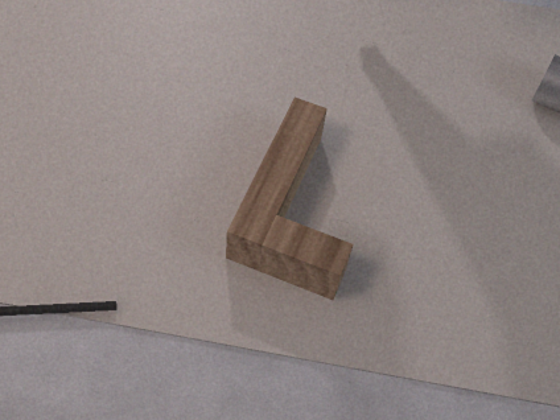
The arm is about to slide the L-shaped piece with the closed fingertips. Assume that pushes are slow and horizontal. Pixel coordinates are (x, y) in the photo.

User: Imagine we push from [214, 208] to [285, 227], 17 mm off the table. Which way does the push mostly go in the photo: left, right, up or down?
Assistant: right

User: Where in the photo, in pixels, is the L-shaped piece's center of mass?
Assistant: [285, 204]

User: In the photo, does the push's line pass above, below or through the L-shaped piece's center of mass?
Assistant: Below it

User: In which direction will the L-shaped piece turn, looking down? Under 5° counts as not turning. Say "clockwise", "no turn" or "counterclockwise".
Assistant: counterclockwise
